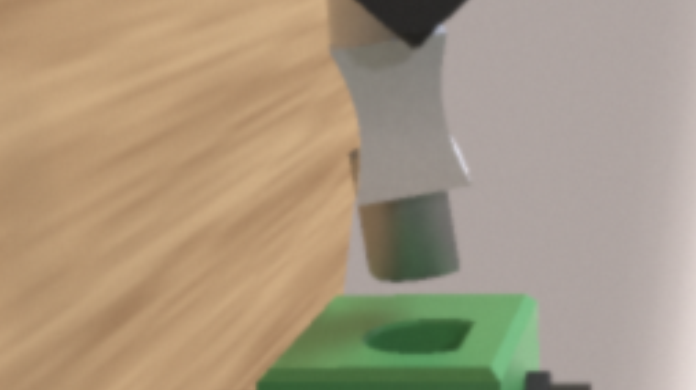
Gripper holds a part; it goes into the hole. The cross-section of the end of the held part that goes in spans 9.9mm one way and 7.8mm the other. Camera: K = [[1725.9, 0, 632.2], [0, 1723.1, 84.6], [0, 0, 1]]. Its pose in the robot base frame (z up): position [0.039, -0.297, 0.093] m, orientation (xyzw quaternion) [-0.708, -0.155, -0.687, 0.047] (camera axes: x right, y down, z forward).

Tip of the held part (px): (425, 265)
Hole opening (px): (427, 335)
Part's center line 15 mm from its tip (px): (397, 99)
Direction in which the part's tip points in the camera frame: [0.14, 0.97, 0.17]
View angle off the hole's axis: 74.6°
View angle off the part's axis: 75.3°
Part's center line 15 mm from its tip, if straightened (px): (419, 96)
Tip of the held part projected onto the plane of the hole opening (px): (427, 306)
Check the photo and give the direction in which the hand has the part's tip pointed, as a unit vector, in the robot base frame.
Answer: [0.44, -0.85, 0.27]
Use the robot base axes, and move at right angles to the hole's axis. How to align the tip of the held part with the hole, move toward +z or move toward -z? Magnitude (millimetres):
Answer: +z, 1.9 mm
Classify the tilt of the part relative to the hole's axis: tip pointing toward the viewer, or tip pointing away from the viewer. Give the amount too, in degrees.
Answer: Away, 1.7°
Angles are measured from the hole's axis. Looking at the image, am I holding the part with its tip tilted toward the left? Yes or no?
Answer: No
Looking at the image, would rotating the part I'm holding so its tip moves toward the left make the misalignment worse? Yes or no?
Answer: No
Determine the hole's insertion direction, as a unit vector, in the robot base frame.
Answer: [0.40, -0.90, 0.16]
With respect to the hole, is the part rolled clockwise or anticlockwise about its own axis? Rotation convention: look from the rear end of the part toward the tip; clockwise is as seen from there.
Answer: Anticlockwise
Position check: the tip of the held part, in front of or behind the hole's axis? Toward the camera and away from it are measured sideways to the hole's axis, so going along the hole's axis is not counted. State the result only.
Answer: Behind
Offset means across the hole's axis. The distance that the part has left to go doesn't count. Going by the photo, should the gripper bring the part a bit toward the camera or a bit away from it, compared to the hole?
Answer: A bit toward the camera, 9.8 mm.
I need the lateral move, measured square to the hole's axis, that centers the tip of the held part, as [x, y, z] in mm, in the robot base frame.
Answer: [-8.9, -3.7, 1.9]
